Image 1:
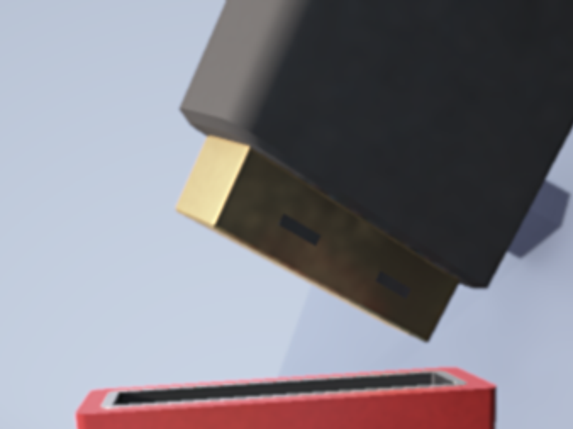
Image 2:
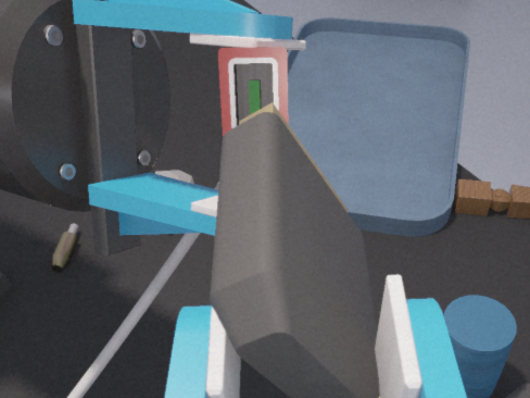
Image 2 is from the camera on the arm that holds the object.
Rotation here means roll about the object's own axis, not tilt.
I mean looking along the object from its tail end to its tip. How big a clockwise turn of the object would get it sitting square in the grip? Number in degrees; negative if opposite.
30
